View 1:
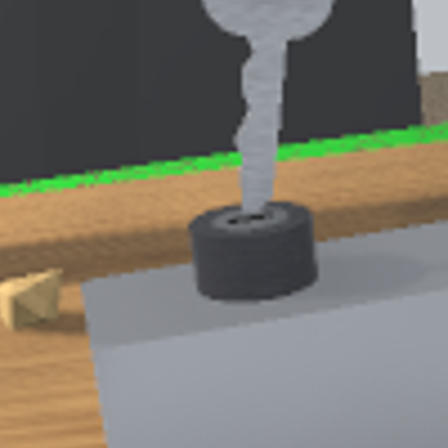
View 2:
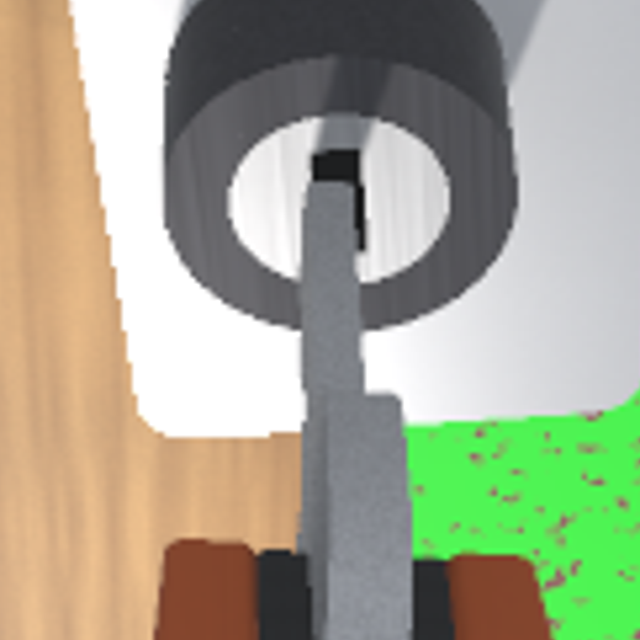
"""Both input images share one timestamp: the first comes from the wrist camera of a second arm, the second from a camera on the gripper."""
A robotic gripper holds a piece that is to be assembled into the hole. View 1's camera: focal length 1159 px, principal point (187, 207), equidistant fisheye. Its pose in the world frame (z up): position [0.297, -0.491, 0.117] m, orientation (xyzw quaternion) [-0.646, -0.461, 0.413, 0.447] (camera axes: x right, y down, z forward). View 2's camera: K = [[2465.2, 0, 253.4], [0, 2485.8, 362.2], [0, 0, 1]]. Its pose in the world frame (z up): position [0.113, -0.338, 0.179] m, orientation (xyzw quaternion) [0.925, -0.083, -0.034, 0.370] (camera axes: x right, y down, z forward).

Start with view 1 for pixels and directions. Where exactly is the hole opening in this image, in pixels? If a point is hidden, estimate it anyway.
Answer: (250, 218)

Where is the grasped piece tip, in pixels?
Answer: (249, 210)

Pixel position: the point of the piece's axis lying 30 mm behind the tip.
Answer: (262, 48)

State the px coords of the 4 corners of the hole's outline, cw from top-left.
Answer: (225, 219), (271, 212), (275, 217), (228, 224)

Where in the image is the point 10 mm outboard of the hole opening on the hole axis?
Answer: (244, 165)

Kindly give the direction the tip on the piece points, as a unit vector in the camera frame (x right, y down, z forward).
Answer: [-0.07, 0.97, 0.25]

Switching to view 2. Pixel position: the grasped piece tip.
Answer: (323, 215)

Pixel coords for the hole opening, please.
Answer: (339, 202)

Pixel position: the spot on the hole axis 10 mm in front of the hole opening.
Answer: (343, 309)

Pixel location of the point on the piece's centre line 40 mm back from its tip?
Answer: (338, 611)

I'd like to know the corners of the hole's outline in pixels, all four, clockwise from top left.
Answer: (309, 151), (360, 147), (368, 252), (318, 255)

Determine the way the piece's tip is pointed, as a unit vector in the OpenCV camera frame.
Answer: [0.00, -0.54, 0.84]

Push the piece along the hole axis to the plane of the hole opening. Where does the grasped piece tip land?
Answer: (322, 202)

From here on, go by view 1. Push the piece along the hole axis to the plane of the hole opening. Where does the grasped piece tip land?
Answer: (249, 217)

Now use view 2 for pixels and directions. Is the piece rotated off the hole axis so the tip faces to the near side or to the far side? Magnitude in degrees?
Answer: far side, 11.0 deg

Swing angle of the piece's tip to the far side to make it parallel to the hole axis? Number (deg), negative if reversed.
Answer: -11.0

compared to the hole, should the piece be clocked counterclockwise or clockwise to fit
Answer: counterclockwise

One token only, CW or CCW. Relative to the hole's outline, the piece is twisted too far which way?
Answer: CW

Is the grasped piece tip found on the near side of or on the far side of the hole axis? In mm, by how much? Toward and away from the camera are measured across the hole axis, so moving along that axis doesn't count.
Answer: 0 mm
